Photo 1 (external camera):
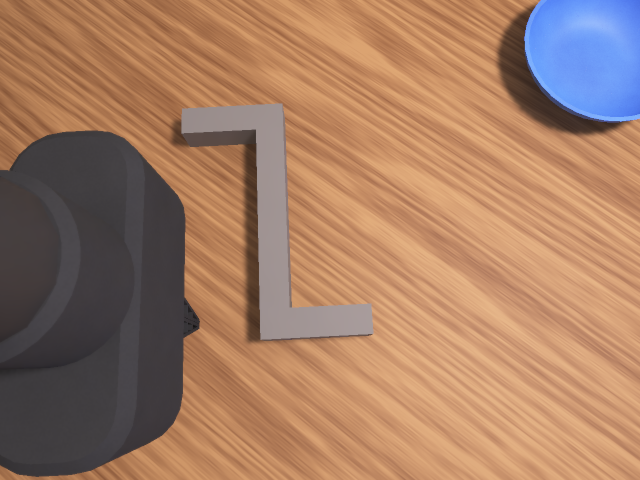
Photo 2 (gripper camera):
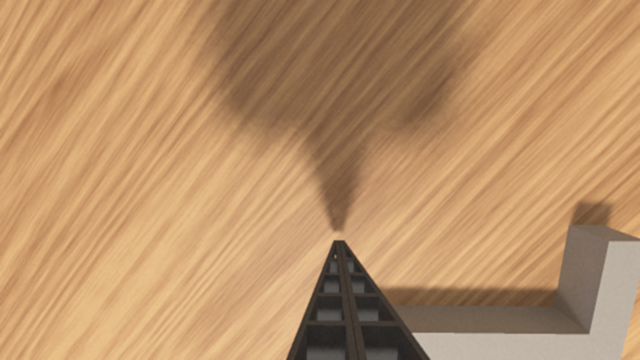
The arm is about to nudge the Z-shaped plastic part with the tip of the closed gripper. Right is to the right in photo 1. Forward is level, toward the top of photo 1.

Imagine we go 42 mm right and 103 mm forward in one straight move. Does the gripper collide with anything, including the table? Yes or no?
Yes
